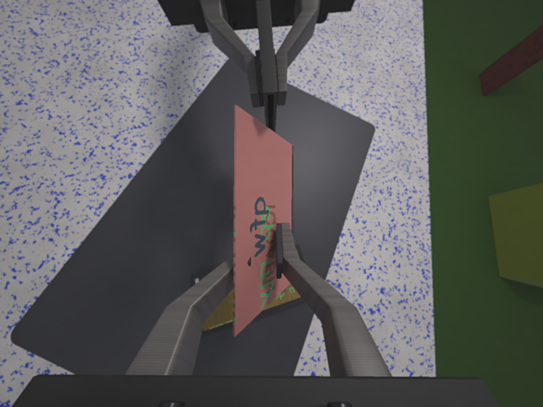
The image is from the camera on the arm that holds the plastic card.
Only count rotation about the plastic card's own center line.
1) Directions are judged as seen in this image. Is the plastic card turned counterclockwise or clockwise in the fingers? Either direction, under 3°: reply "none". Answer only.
counterclockwise
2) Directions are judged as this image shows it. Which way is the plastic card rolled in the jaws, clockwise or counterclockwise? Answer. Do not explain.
counterclockwise
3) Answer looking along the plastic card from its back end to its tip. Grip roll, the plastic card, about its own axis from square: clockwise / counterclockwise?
counterclockwise
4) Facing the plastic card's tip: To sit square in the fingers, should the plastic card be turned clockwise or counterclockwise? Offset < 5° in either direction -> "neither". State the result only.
counterclockwise
